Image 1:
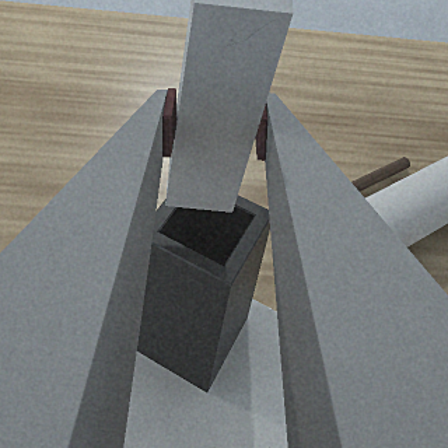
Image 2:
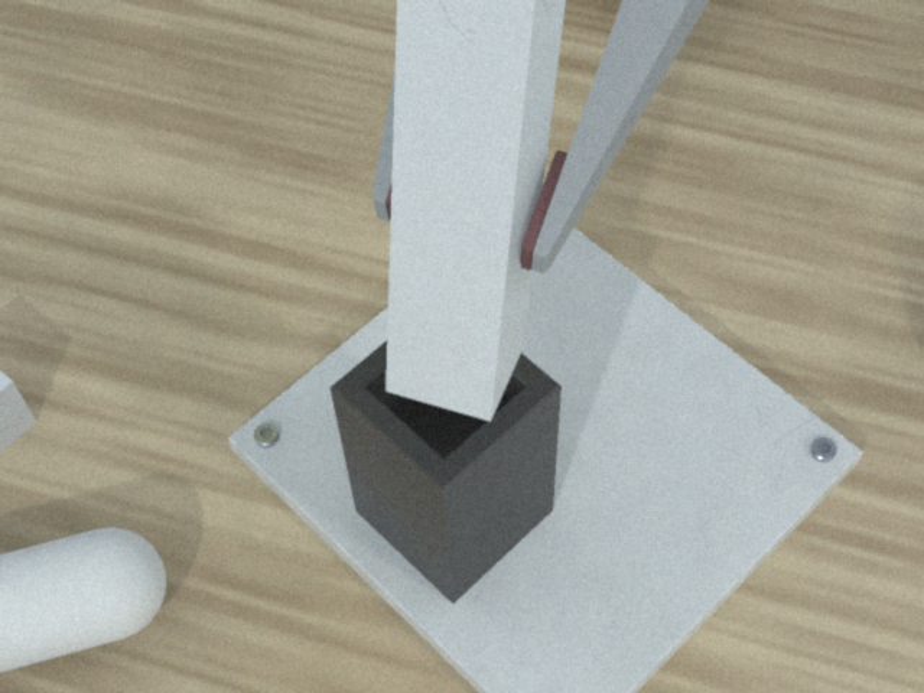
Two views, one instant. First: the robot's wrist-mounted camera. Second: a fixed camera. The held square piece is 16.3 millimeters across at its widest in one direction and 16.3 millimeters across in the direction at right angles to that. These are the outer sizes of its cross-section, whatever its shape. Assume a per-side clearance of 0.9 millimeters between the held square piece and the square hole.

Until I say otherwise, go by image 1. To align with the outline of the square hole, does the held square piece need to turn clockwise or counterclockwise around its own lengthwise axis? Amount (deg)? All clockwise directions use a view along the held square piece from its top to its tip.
clockwise, 27 degrees
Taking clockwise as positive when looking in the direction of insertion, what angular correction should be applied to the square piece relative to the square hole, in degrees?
27°
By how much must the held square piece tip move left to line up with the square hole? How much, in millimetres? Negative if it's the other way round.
-3.6
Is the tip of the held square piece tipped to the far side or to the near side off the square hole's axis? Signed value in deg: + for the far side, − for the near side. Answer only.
15
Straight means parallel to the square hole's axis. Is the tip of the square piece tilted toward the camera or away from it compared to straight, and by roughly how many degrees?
Away from the camera, 15°
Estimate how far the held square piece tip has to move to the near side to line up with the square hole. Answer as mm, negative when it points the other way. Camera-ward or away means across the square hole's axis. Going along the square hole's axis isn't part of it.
2.9
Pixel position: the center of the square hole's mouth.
(207, 222)
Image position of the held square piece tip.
(200, 178)
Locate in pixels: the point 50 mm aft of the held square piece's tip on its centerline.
(227, 53)
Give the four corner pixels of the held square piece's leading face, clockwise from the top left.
(170, 146), (233, 153), (232, 212), (165, 205)
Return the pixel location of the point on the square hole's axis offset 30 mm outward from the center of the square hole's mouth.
(223, 136)
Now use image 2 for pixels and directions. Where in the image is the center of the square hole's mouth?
(445, 385)
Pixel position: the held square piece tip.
(455, 369)
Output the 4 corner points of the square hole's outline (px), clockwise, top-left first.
(365, 385), (446, 317), (525, 385), (444, 457)
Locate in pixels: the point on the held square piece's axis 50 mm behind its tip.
(477, 92)
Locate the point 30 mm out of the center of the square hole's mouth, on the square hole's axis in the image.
(437, 280)
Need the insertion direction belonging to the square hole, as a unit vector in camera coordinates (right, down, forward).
[0.03, 0.52, 0.86]
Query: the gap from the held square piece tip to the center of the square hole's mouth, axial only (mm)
12.1 mm
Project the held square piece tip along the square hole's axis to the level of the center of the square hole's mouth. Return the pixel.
(458, 408)
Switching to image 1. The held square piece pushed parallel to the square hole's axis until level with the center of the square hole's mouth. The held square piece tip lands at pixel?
(195, 211)
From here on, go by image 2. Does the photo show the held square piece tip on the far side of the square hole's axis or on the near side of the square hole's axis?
near side
